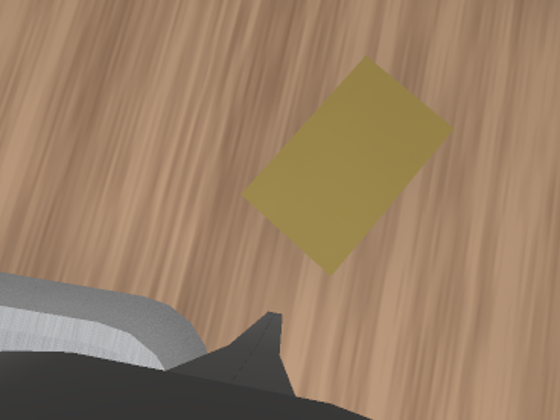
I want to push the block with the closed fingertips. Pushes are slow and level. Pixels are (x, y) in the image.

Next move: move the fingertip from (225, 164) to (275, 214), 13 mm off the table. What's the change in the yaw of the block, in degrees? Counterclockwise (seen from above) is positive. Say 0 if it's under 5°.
18
